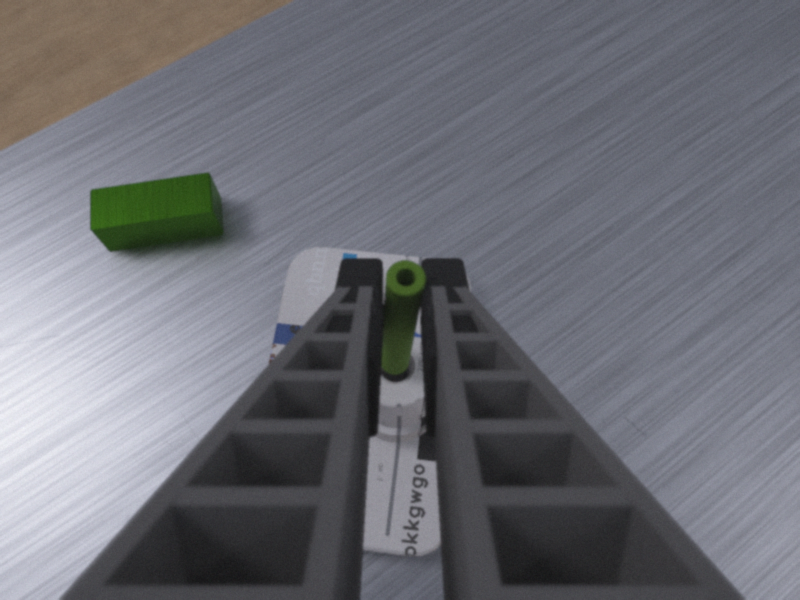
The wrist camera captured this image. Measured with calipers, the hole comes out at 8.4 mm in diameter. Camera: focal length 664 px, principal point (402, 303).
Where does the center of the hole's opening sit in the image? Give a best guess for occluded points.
(395, 365)
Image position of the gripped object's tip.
(394, 360)
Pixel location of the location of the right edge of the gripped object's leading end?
(409, 360)
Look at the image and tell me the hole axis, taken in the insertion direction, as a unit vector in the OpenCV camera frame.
[0.00, 0.39, 0.92]
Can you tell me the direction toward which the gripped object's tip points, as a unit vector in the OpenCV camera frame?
[-0.05, 0.39, 0.92]
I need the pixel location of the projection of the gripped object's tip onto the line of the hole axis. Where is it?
(395, 363)
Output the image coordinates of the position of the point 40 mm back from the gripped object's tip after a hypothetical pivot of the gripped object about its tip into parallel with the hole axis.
(392, 297)
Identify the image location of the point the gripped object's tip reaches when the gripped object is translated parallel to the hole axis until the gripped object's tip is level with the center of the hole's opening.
(394, 362)
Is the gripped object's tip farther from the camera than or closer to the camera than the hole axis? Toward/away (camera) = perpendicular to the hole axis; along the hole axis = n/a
Farther
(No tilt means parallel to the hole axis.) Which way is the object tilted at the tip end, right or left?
Left
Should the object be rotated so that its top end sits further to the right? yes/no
no
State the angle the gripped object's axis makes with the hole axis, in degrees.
3°
